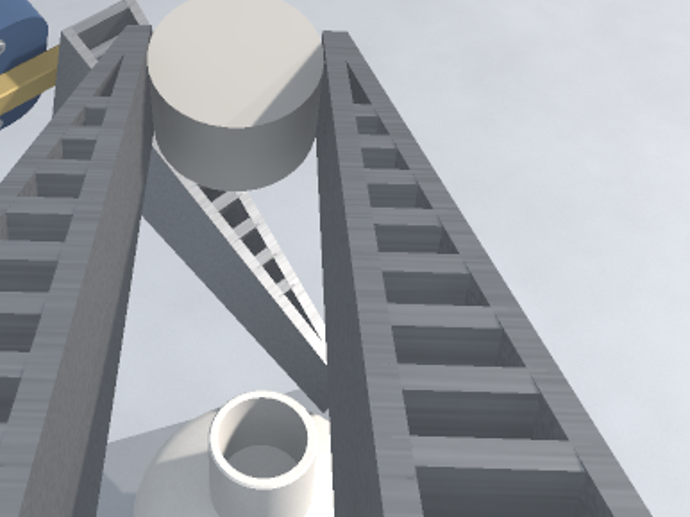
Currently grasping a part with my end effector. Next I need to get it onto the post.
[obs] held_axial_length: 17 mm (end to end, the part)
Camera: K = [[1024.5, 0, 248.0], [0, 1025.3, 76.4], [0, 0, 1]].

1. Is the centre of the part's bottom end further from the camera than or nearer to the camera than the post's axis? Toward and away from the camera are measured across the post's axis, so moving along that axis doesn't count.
further
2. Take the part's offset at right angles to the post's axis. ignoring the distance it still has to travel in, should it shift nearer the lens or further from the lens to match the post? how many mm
nearer the lens, 5.8 mm
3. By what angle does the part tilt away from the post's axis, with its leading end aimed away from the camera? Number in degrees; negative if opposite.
13
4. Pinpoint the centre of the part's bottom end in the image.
[235, 123]
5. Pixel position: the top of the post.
[262, 436]
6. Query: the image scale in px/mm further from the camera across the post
4.6
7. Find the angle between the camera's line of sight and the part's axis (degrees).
35°
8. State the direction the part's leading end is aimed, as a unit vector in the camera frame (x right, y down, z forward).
[-0.01, 0.61, 0.79]
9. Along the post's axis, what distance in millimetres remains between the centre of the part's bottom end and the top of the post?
77.2 mm
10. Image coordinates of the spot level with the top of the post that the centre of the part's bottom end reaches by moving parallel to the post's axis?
[235, 410]
